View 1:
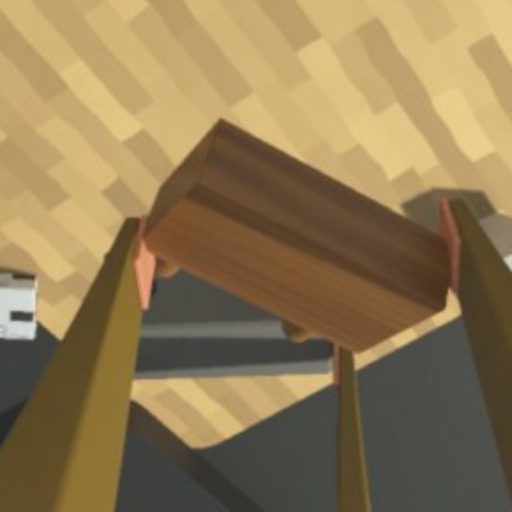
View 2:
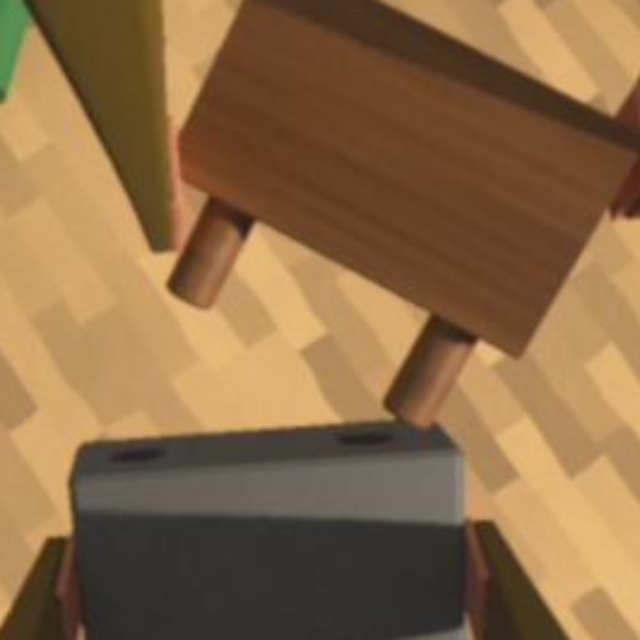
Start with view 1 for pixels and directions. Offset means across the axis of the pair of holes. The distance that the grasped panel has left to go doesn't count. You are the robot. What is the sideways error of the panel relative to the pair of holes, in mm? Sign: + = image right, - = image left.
+3.9 mm

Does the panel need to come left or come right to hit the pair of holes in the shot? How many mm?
Left, 3.9 mm

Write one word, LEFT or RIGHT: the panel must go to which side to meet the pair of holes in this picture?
LEFT

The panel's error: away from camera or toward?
Toward the camera.

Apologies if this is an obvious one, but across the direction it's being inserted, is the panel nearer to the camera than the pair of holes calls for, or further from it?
nearer

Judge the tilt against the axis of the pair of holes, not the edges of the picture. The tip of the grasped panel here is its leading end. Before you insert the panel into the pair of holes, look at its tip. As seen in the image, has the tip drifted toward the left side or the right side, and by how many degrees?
The left side, 29 degrees

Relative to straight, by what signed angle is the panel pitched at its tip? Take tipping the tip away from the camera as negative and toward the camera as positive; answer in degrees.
-10°

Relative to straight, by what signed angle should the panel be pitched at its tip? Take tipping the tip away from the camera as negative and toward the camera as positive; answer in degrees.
+10°

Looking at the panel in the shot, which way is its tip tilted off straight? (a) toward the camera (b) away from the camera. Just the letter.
b

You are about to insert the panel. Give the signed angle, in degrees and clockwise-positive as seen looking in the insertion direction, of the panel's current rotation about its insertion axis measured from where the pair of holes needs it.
+16°

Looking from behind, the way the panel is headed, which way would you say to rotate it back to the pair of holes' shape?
Counterclockwise.

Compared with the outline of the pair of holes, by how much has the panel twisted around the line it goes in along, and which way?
Clockwise, 16°.

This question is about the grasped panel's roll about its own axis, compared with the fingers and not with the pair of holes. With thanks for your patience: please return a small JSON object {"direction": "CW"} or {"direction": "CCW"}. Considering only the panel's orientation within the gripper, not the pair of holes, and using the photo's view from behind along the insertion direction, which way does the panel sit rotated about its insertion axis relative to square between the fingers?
{"direction": "CW"}

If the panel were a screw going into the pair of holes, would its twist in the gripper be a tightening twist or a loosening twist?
It would be a tightening twist of 18 degrees.

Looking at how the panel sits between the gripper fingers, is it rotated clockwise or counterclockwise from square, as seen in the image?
Clockwise
